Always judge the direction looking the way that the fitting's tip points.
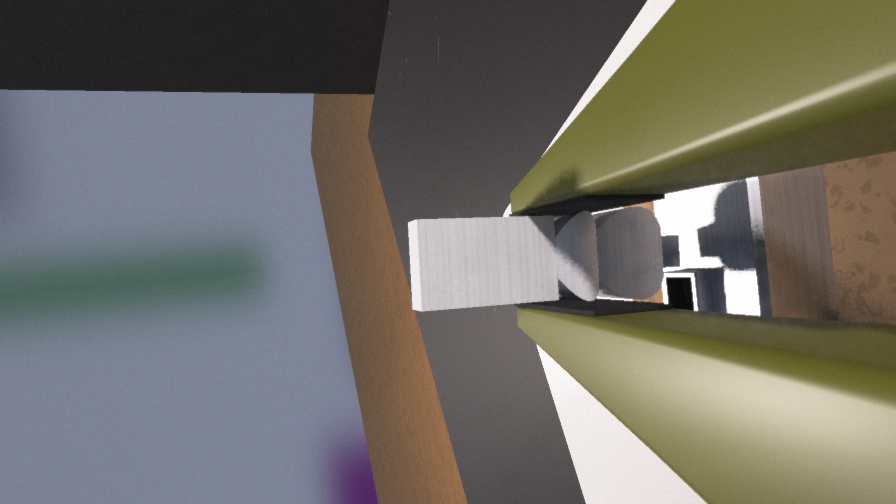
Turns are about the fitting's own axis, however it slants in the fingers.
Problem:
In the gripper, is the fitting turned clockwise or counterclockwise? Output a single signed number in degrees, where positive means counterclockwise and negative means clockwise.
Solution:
0
